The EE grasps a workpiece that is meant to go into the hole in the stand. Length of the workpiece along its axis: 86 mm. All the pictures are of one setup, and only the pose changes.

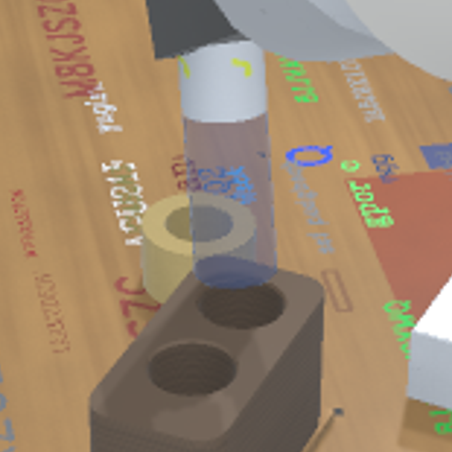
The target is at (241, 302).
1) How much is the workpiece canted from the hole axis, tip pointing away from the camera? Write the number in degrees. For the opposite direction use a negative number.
-12
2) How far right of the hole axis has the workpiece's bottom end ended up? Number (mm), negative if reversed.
-1
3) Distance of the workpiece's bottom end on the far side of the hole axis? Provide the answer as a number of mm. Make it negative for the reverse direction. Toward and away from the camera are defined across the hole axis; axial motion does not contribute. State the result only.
+5
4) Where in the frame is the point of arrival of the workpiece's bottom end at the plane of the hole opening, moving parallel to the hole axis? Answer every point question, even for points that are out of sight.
(236, 289)
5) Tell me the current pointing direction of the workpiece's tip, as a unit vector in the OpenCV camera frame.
[0.01, 0.91, 0.41]

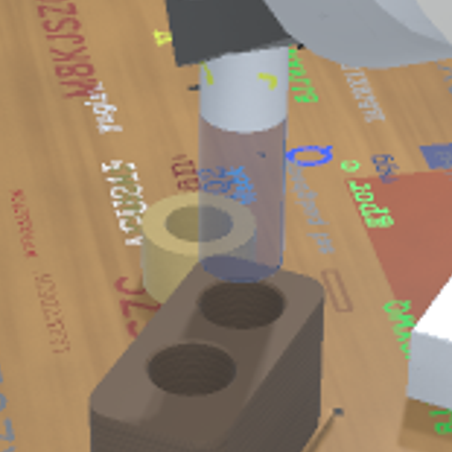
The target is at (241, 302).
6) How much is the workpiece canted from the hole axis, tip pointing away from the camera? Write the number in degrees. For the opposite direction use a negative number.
0
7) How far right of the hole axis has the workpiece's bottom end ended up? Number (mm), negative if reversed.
0
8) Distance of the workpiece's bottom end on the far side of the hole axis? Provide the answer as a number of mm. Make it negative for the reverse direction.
+2
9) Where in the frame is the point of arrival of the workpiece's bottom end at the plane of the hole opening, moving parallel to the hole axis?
(240, 297)
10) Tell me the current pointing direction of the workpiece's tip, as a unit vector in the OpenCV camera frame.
[-0.09, 0.81, 0.58]

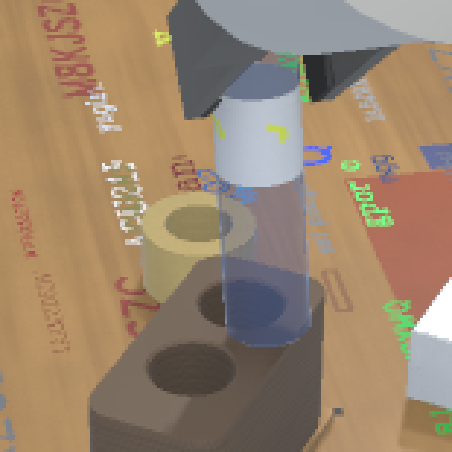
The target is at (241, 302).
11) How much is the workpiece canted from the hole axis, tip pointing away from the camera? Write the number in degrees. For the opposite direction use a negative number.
-6
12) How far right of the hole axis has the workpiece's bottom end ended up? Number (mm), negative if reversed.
+6
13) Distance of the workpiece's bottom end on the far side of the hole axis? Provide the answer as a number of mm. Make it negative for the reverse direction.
-16
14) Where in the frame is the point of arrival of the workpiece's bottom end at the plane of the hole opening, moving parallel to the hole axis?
(267, 341)
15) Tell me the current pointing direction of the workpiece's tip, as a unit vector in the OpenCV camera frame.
[-0.02, 0.86, 0.50]

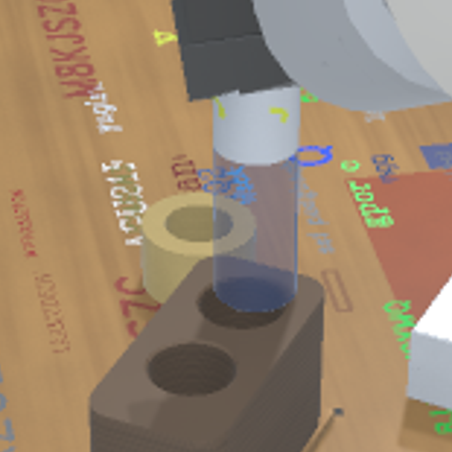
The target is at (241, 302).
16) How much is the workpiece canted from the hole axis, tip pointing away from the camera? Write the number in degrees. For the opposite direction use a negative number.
0
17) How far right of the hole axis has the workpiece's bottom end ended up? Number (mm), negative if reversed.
+3
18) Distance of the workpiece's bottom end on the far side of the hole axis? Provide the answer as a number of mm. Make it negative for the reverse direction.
+3
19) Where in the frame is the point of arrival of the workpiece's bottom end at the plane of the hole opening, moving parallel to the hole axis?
(255, 295)
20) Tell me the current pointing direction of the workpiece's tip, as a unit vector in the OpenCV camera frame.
[-0.08, 0.81, 0.59]

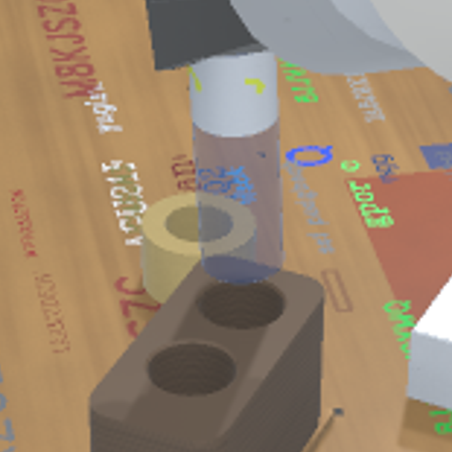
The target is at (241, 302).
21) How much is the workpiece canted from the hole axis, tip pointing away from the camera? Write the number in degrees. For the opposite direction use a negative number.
+1
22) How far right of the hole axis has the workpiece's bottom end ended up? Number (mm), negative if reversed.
0
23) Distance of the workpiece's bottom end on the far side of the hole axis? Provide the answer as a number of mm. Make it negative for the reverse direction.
+7
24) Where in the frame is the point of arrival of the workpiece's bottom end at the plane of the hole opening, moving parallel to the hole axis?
(242, 285)
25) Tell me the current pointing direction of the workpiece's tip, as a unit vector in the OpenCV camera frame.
[-0.04, 0.80, 0.60]

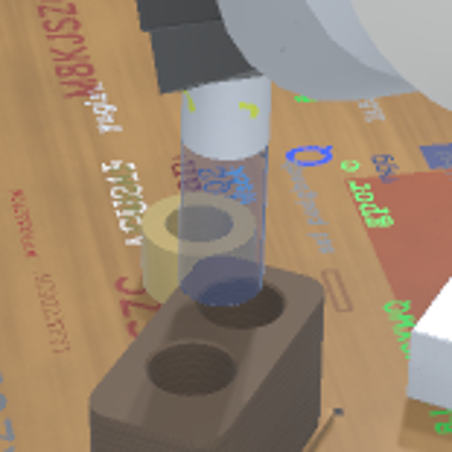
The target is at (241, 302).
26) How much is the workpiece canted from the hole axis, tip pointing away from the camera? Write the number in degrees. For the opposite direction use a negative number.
+2
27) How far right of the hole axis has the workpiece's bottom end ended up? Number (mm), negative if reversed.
-5
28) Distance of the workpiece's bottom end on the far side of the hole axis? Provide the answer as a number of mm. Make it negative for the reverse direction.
-2
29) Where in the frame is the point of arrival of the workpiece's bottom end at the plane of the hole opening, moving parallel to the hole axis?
(220, 306)
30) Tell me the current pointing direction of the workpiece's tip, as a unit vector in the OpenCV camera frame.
[-0.11, 0.79, 0.60]

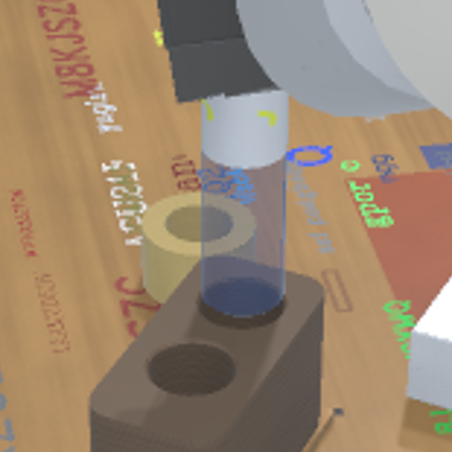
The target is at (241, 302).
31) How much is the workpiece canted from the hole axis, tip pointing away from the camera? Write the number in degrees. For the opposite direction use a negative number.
0
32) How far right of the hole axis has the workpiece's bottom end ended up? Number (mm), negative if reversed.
0
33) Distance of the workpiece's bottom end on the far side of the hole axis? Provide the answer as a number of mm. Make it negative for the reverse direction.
0
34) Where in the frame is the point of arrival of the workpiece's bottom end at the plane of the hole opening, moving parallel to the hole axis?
(242, 301)
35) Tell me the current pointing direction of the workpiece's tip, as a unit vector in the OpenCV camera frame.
[-0.09, 0.81, 0.58]

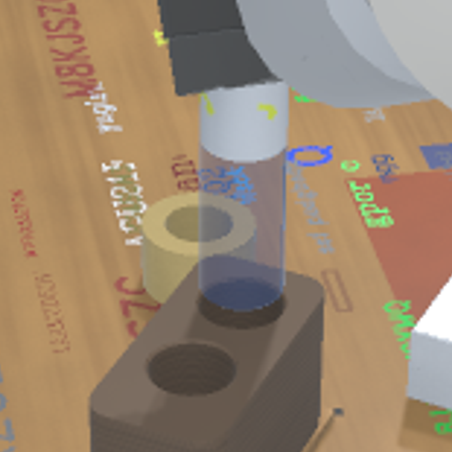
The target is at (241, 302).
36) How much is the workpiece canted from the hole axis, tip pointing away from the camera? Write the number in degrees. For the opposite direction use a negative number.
0
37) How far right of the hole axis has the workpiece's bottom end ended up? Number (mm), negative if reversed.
0
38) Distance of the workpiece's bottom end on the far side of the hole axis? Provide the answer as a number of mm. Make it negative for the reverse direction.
0
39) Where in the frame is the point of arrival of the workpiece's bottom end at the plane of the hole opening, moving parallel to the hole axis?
(241, 302)
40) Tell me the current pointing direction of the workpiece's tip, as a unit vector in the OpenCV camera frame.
[-0.09, 0.81, 0.58]
